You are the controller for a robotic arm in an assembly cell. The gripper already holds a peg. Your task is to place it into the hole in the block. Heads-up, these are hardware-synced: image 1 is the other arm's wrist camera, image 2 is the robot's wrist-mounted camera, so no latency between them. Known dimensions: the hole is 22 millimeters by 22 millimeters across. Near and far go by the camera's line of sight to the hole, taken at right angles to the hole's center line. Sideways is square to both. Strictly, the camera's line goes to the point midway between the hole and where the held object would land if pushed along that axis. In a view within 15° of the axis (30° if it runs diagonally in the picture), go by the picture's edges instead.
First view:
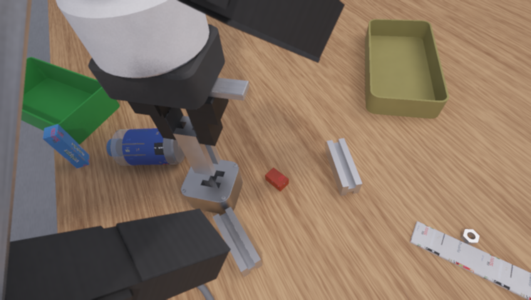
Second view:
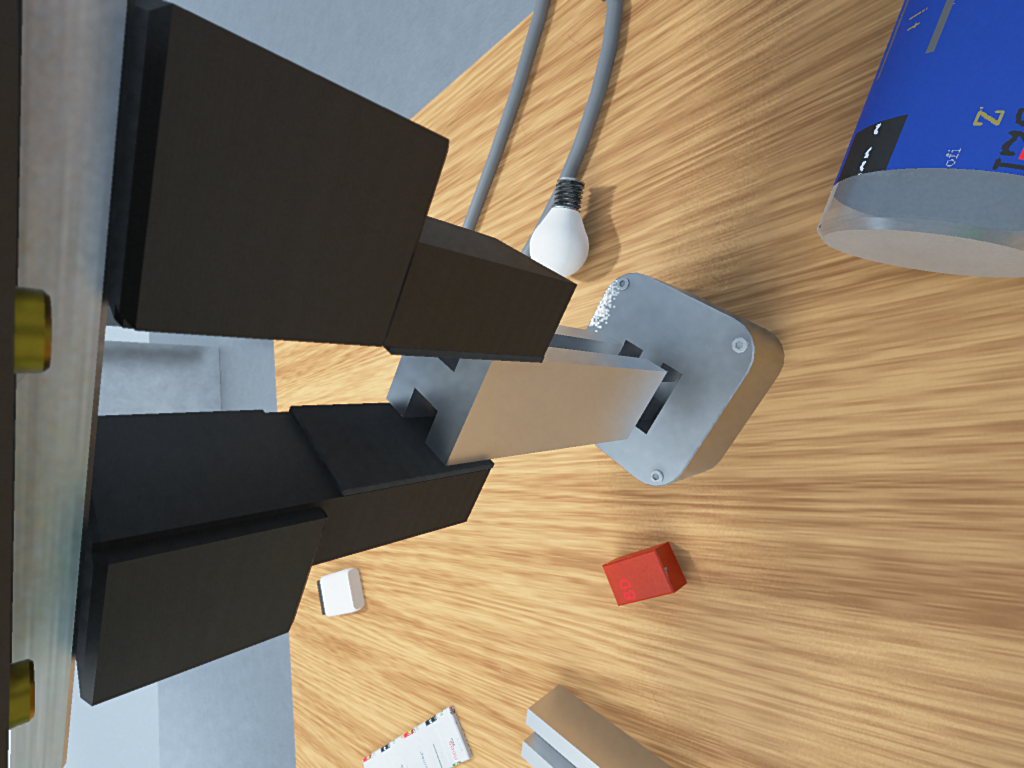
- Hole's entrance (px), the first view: [212, 178]
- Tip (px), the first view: [207, 166]
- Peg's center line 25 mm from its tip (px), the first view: [201, 152]
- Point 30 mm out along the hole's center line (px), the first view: [206, 163]
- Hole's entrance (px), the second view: [636, 386]
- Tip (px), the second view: [616, 385]
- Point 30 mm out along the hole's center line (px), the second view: [583, 385]
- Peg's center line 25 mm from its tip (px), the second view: [564, 383]
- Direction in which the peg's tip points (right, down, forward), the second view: [0.67, 0.02, 0.75]
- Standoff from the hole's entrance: 20 mm
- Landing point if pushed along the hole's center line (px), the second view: [648, 385]
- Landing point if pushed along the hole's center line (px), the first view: [212, 175]
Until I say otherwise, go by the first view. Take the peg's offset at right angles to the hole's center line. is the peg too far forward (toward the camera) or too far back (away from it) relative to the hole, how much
too far back, 4 mm
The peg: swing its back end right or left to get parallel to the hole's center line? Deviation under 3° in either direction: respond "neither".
neither
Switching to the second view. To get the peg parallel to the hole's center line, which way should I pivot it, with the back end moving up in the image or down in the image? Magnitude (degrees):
0.5° down
